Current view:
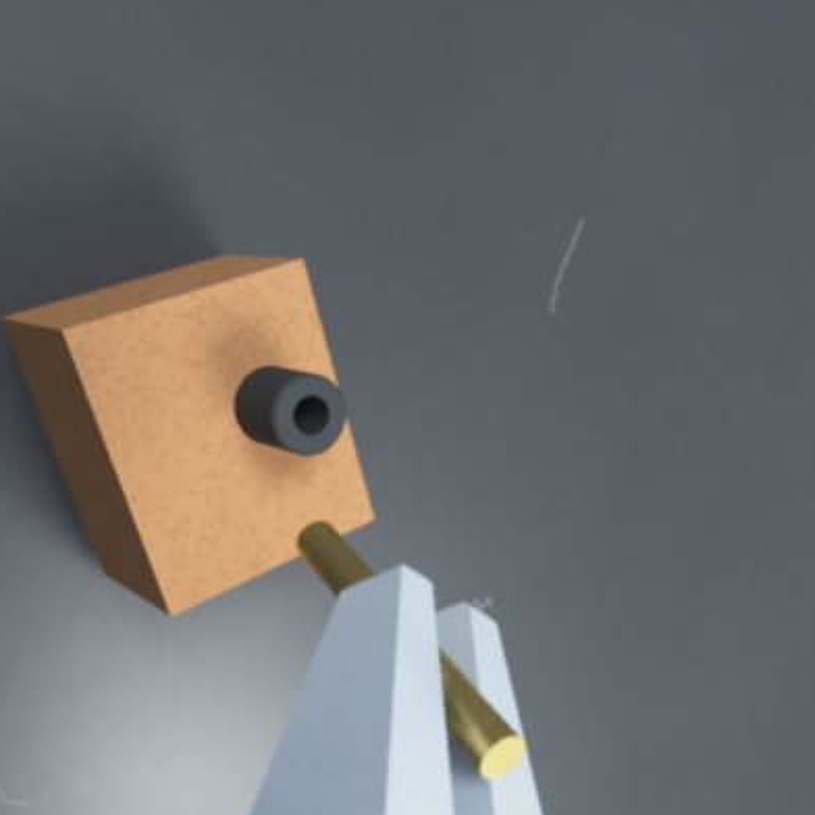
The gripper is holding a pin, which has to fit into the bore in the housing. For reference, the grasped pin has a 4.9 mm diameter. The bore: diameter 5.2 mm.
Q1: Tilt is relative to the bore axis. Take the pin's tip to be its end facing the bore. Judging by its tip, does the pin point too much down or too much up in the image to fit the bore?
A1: up
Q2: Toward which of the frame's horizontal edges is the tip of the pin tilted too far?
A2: Toward the top edge
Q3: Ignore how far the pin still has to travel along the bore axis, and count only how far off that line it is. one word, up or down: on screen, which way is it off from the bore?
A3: down
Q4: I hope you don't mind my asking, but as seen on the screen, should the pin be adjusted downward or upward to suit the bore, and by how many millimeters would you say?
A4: Upward, 14 mm
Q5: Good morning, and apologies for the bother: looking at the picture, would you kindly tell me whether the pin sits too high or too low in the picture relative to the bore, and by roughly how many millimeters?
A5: Too low, by 14 mm
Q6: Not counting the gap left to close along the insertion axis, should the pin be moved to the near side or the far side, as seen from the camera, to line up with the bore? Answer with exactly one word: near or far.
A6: far
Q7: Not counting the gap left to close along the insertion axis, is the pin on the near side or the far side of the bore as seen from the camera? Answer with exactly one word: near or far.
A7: near
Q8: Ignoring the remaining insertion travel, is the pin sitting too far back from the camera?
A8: No.
